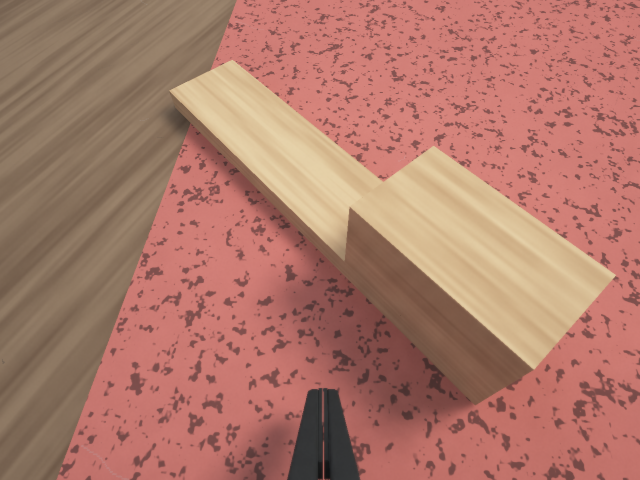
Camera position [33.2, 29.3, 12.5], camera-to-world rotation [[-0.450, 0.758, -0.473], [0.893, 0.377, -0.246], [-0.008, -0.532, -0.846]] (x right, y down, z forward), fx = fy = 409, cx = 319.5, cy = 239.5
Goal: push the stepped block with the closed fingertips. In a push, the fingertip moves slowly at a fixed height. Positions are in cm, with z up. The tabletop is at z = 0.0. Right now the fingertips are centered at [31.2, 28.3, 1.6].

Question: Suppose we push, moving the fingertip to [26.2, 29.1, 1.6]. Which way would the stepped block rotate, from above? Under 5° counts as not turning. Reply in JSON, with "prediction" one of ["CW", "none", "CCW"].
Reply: {"prediction": "CCW"}

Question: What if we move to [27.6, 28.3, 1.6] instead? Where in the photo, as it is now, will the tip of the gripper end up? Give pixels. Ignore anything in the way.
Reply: [377, 280]
